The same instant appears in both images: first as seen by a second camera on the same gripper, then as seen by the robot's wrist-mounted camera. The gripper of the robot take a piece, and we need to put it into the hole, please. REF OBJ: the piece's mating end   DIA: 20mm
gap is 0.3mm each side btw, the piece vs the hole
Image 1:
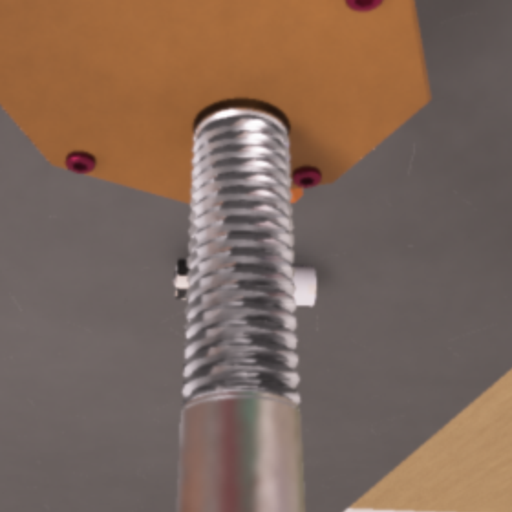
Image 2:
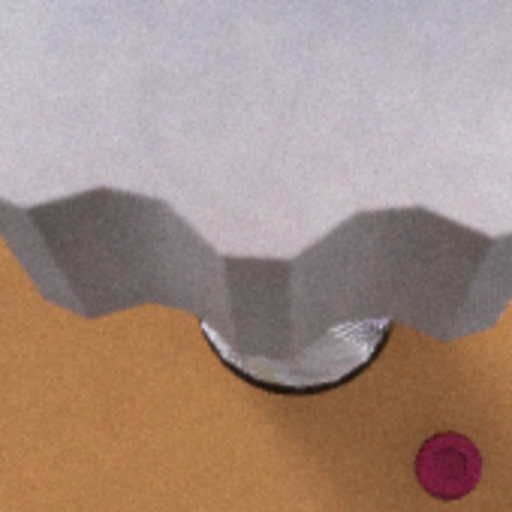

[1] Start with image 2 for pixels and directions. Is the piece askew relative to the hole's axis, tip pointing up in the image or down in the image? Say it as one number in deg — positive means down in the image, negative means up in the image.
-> 0
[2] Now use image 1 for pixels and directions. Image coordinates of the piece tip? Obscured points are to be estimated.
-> [241, 134]
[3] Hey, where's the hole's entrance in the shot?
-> [241, 128]
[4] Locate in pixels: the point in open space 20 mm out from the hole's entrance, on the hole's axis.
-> [241, 211]
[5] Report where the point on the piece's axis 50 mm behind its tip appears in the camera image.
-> [240, 376]
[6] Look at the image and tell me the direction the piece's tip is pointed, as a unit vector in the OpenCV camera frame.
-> [0.00, -0.76, 0.65]
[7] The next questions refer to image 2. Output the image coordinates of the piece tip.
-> [296, 291]
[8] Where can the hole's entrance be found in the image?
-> [297, 295]
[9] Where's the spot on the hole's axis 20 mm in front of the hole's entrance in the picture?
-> [297, 247]
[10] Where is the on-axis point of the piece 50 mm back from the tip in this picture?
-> [298, 136]
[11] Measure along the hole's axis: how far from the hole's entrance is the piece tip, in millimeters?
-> 1.6 mm
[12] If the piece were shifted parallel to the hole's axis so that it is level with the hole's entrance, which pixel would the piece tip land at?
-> [296, 294]
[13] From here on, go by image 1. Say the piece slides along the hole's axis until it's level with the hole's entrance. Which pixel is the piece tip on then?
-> [241, 128]
